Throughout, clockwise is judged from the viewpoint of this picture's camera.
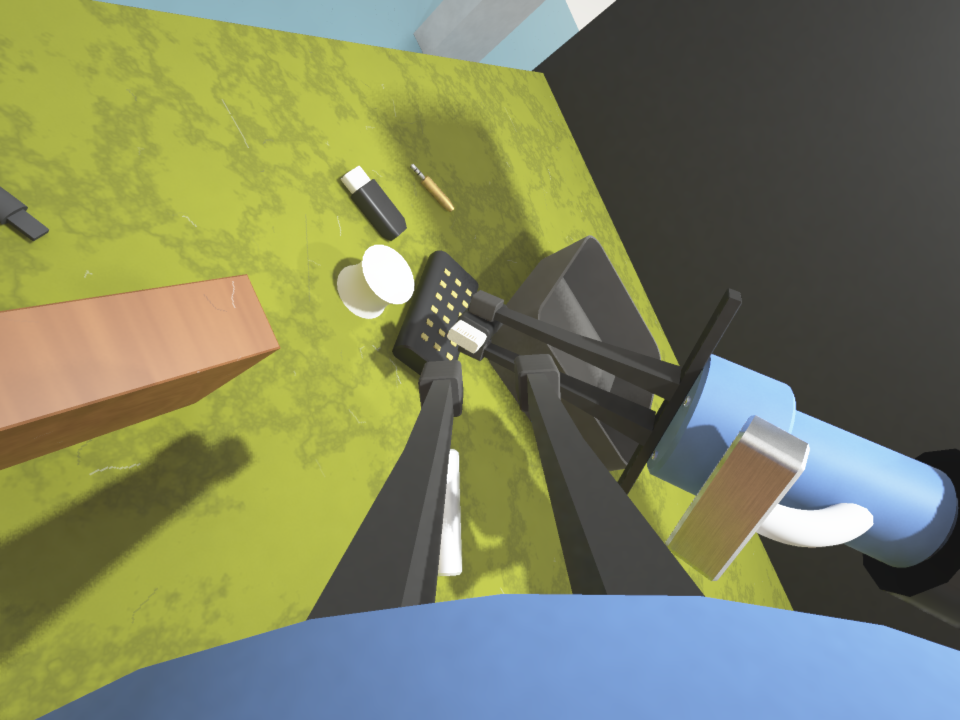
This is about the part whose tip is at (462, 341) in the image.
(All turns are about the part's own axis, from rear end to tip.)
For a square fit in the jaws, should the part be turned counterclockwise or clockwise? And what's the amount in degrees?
9° counterclockwise
